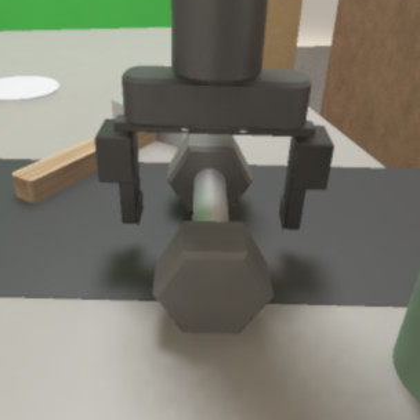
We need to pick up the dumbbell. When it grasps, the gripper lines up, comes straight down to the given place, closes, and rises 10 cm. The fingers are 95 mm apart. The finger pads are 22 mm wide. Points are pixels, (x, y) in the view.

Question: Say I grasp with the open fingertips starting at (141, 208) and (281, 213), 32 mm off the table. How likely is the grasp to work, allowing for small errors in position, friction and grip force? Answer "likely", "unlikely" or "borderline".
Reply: borderline
